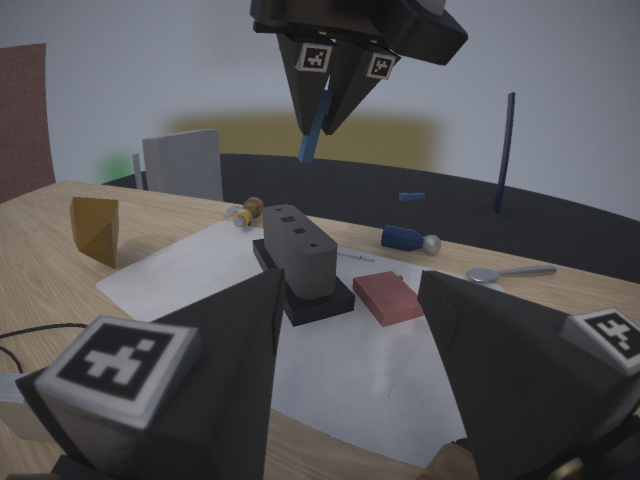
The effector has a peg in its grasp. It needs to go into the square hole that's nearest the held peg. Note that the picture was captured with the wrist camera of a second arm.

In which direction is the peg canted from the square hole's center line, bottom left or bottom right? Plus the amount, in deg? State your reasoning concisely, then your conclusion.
Bottom at (304, 160)
30 mm back along its center line: (313, 123)
If it were straight, that would be at (305, 121)
The difference has a component of 8.7 px right
At about 1.36 px/mm, that's 8.7 / 1.36 = 6.4 mm
Its tail end leans asin(6.4 / 30) = 12° that way, so its bottom points left
Answer: 12° left

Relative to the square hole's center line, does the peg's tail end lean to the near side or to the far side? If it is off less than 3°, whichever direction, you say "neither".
near side

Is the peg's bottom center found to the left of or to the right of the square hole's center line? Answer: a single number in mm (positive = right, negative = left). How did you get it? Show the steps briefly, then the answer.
Bottom at (304, 160), square hole at (299, 230)
Gap along the axis ≈ 57.6 mm
Pushed straight in, it lands at (304, 230)
Its miss has a component of 5.1 px right
Scale that way ≈ 1.22 px/mm
Offset = 5.1 / 1.22 = 4.2 mm
Answer: 4.2
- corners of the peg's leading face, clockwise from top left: (297, 158), (307, 158), (312, 163), (301, 162)
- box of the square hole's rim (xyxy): [292, 228, 307, 233]
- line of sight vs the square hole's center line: 67°
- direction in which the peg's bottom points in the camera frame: [-0.23, 0.80, 0.56]
